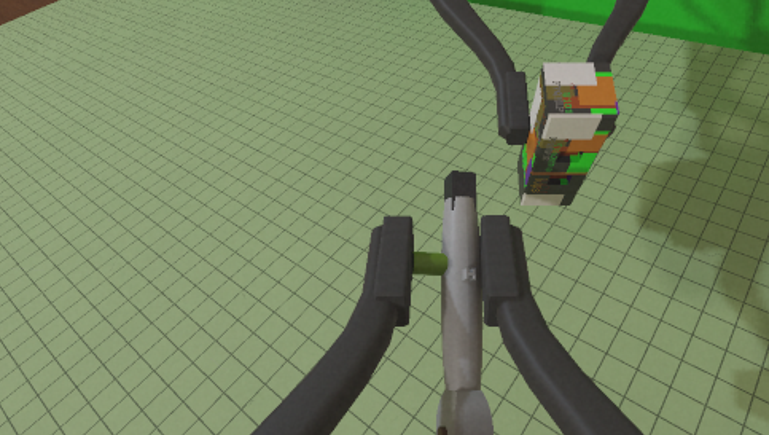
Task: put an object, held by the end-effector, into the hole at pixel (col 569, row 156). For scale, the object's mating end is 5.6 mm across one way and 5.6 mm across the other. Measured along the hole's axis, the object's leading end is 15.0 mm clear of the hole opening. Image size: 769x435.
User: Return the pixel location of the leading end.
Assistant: (459, 175)

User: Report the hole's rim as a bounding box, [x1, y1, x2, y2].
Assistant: [555, 151, 584, 162]

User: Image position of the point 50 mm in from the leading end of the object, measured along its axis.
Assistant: (463, 422)

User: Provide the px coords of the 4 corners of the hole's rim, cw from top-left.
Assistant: (560, 151), (584, 151), (578, 162), (555, 162)

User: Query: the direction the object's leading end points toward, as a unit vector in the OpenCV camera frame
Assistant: [0.00, -0.93, 0.36]

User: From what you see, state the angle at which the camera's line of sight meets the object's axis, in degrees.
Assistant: 69.7°

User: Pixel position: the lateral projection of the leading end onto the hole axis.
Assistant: (576, 207)

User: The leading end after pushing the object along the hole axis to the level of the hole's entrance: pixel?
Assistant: (459, 119)

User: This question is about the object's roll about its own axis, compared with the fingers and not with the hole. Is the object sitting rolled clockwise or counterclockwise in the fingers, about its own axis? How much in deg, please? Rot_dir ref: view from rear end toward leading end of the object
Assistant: Unclear from this view: probably between 24.0° clockwise and 7.0° counterclockwise. I'd look again from closer, or from another side.

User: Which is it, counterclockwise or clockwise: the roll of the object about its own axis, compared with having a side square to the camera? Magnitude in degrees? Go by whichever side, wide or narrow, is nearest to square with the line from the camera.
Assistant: Hard to tell from this view: probably between 29.0° clockwise and 1.0° counterclockwise. A closer look or another angle would help.

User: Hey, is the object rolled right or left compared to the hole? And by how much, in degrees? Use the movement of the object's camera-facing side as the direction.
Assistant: Unclear from this view: probably between 14.0° right and 44.0° right. A closer look or another angle would help.

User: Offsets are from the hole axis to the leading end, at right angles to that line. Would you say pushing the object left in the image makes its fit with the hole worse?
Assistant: Yes

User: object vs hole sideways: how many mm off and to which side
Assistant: 27.0 mm, left

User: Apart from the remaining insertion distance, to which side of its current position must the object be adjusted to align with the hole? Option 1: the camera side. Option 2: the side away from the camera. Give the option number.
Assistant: 2

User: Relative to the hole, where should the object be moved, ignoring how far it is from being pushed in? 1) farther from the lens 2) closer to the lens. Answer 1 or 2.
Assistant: 1

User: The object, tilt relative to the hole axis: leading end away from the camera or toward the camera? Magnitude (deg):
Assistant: toward, 6.6°

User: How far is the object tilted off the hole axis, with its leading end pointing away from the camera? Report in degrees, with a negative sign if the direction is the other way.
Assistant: -6.6

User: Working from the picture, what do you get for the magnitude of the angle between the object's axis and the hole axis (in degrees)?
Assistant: 6.6°
